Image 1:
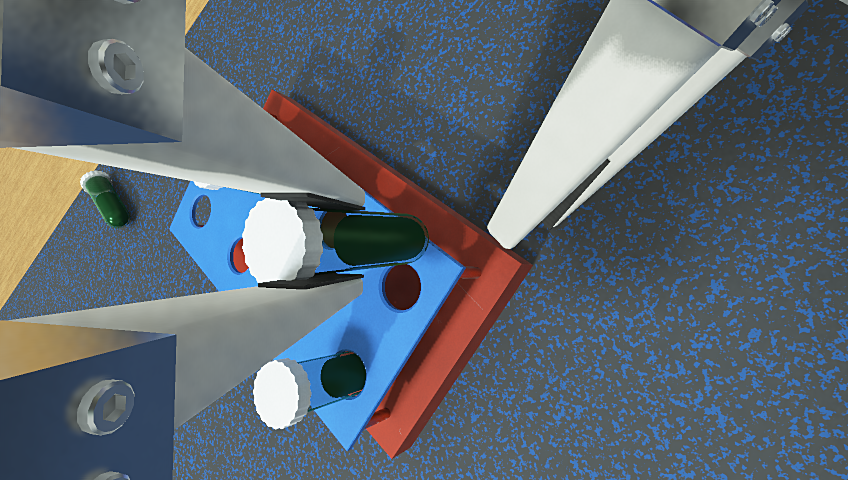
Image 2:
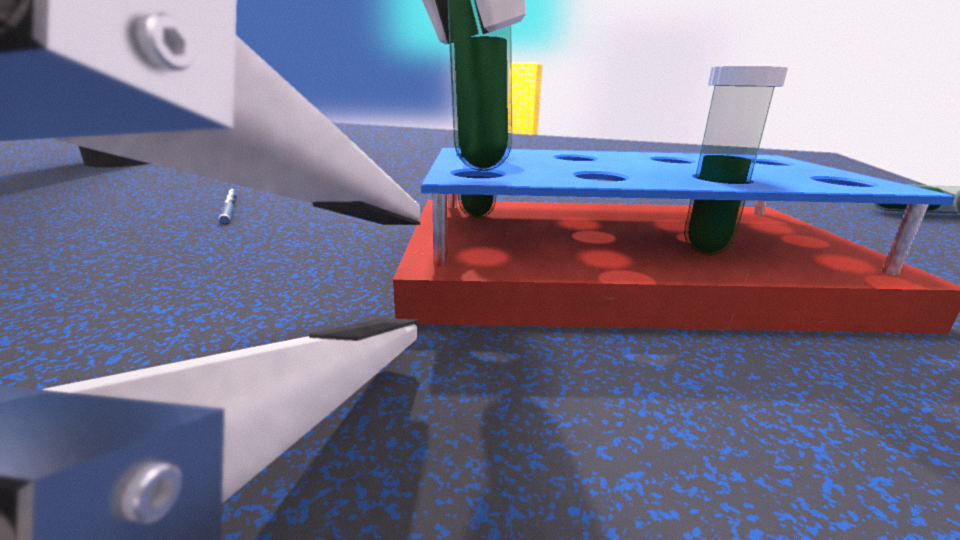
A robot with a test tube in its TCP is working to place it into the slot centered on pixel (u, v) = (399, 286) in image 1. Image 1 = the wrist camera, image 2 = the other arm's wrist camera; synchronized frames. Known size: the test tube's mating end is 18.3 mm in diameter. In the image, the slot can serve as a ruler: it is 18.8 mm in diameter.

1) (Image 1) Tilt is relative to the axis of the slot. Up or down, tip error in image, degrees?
Up 6°
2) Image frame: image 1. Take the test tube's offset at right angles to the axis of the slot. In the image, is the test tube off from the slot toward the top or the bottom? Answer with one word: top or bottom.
top
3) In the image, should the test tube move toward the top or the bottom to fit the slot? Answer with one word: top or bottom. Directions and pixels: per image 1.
bottom
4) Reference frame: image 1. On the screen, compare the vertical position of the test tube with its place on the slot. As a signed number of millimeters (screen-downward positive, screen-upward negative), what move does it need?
+19 mm
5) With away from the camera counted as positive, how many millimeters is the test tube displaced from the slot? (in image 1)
-9 mm
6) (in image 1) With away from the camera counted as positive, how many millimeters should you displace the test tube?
9 mm
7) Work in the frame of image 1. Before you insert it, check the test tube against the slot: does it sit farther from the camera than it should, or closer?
Closer
